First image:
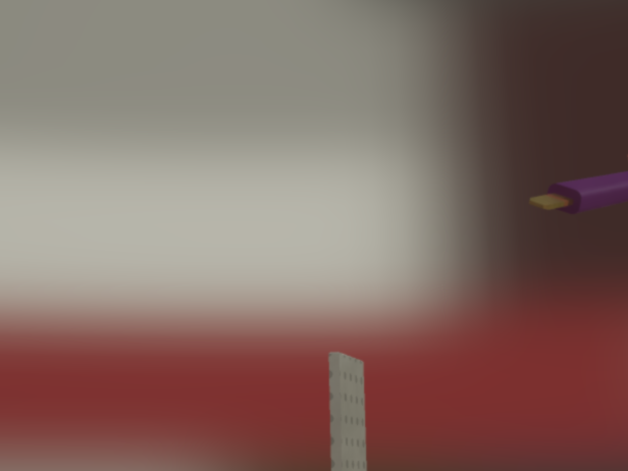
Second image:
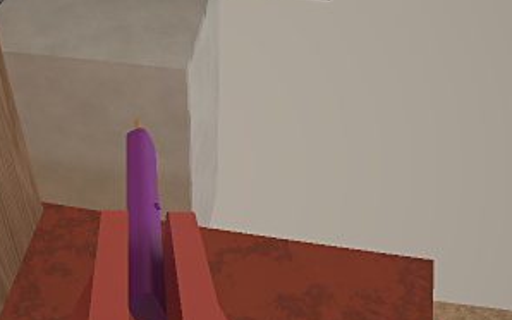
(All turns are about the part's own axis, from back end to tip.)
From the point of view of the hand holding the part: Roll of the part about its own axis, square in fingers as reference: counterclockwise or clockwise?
Counterclockwise
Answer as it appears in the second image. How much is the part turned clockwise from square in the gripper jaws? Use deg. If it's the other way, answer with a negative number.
-27.0
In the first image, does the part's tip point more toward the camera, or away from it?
Toward
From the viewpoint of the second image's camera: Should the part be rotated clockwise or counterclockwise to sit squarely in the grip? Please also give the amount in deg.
Clockwise, 27.0 degrees
